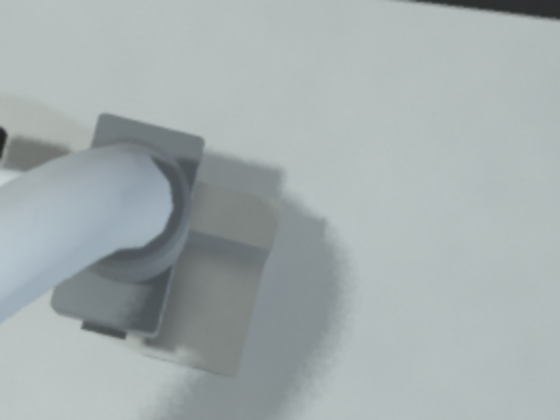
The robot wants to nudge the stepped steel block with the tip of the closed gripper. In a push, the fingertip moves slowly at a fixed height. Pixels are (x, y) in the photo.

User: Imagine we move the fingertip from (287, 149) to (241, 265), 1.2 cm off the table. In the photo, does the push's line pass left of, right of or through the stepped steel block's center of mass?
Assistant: Right of it

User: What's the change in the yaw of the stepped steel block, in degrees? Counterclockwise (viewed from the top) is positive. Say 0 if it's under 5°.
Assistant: -21
